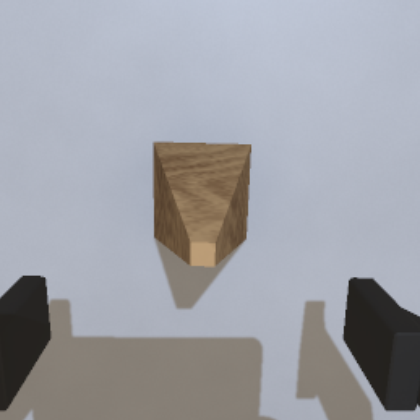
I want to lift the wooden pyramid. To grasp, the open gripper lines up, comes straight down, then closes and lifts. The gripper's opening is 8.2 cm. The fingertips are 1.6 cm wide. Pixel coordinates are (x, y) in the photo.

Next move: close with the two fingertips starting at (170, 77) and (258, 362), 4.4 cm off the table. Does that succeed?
Yes
